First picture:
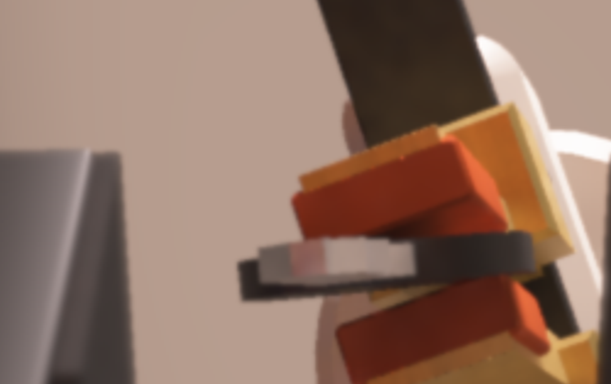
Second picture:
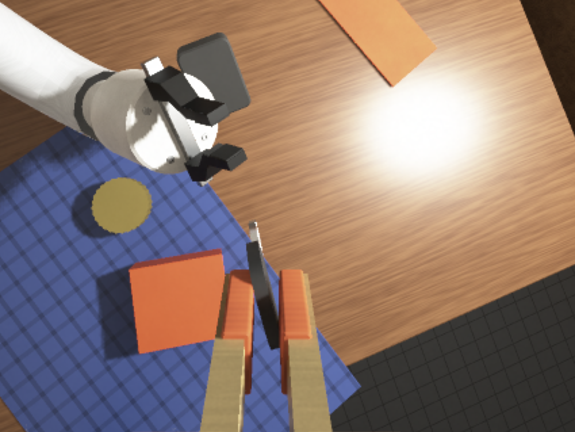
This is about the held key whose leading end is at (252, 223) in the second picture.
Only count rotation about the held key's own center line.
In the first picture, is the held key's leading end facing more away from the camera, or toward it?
toward
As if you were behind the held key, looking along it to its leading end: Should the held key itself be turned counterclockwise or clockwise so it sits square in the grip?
clockwise
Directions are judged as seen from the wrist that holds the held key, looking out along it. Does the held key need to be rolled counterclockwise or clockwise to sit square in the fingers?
clockwise
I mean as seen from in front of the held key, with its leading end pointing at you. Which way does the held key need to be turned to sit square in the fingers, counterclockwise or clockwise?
counterclockwise
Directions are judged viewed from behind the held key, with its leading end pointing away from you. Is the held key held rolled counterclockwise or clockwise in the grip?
counterclockwise
